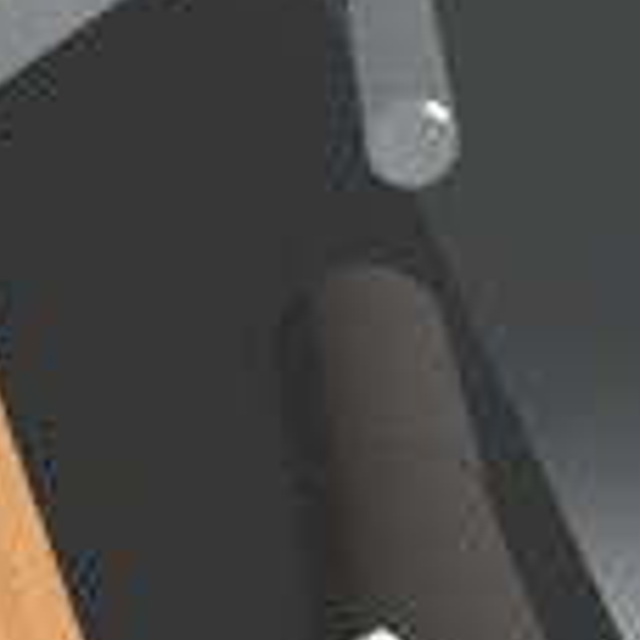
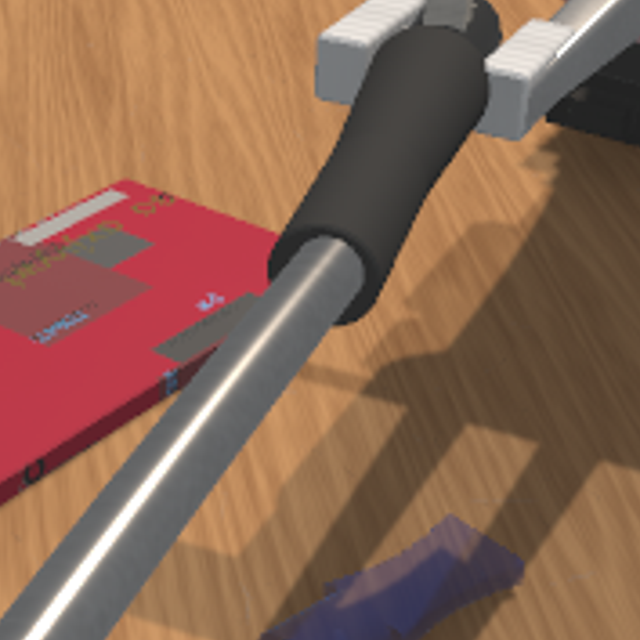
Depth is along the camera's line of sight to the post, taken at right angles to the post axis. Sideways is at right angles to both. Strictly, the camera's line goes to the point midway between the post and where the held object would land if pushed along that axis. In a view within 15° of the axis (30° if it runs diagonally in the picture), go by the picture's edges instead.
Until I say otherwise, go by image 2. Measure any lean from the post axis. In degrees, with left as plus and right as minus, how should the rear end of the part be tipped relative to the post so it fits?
-5°
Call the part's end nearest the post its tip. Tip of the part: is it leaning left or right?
Right.
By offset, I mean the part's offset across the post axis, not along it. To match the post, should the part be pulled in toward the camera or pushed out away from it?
Pulled in
